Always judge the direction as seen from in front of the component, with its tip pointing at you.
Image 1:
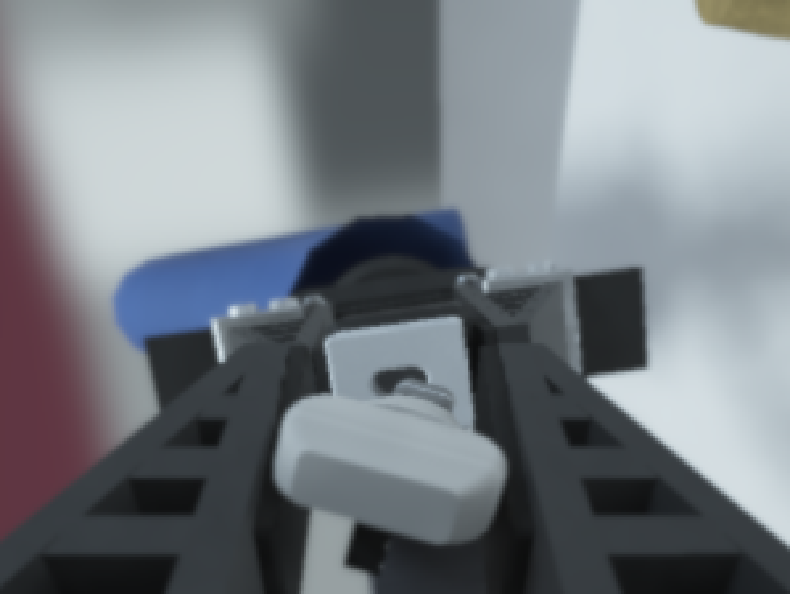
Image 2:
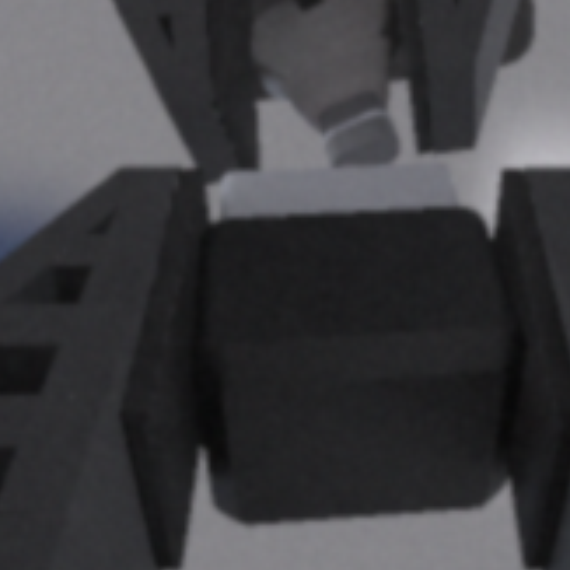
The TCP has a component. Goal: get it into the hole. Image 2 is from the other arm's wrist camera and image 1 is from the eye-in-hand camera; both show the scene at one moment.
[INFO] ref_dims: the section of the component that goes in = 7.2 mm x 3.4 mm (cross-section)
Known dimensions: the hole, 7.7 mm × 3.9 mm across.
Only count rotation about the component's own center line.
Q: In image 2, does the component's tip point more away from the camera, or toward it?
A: Toward
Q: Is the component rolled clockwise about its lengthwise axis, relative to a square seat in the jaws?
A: No
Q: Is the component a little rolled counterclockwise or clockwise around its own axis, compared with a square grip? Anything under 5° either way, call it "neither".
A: Counterclockwise
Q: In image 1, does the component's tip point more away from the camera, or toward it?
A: Away
